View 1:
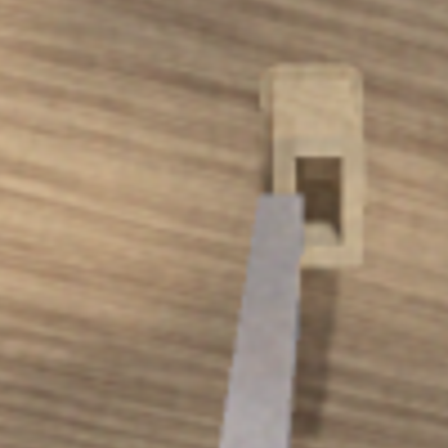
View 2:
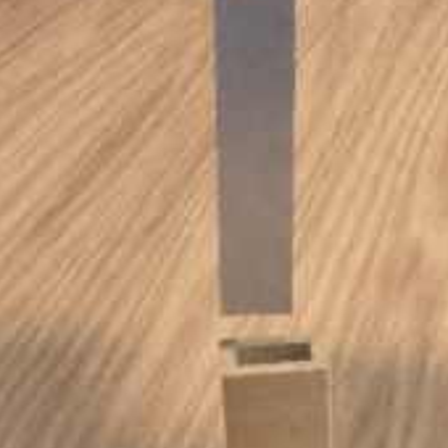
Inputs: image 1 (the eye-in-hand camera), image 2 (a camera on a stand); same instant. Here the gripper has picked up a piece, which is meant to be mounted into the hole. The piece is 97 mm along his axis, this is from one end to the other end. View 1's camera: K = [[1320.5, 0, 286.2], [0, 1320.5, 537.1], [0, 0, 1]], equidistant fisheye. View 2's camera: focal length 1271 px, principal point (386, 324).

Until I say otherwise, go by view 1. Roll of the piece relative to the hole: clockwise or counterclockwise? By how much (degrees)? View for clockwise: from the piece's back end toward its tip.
Clockwise, 3°
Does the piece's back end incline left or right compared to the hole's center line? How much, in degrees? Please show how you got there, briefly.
Tip at (279, 239)
50 mm back along its center line: (265, 376)
If it were straight, that would be at (284, 392)
The difference has a component of 17.9 px left
At about 7.49 px/mm, that's 17.9 / 7.49 = 2.4 mm
Its back end leans asin(2.4 / 50) = 3° that way, so its tip points right
Answer: Left, 3°
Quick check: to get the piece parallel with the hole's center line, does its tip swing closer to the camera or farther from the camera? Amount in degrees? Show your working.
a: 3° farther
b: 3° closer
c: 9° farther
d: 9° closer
Tip at (279, 239)
50 mm back along its center line: (265, 376)
If it were straight, that would be at (284, 392)
The difference has a component of 16.2 px closer to the camera
At about 6.46 px/mm, that's 16.2 / 6.46 = 2.5 mm
Its back end leans asin(2.5 / 50) = 3° that way, so its tip points farther from the camera
Answer: b
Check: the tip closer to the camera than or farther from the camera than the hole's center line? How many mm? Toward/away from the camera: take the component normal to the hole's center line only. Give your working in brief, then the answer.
View 1: tip at (279, 239), hole at (318, 202)
View 2: tip at (256, 307), hole at (273, 353)
Let g be the gap along the axis, d the offset away from view 1's camera, and s the offset to the right in view 1
s ≈ -7.0 mm
In view 1 it looks 5.5 mm out along the axis: 0.38 g + 0.92 d + 0.04 s = 5.5
In view 2 it looks 10.5 mm out along the axis: 0.84 g - 0.05 d - 0.53 s = 10.5
Solving: g = 8.3 mm, d = 2.9 mm
Answer: Farther, 2.9 mm
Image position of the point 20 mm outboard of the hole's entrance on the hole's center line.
(323, 250)
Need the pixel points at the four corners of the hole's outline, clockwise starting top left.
(294, 157), (342, 156), (342, 246), (296, 247)
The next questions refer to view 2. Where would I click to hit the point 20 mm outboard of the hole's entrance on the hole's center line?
(270, 275)
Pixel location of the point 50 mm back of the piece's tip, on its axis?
(255, 93)
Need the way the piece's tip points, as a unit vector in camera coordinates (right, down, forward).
[-0.04, 0.88, 0.47]
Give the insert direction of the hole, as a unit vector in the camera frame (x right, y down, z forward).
[0.00, 0.86, 0.52]
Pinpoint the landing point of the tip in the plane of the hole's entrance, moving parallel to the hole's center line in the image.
(258, 338)
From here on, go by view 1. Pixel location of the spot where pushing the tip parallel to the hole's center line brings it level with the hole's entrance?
(279, 220)
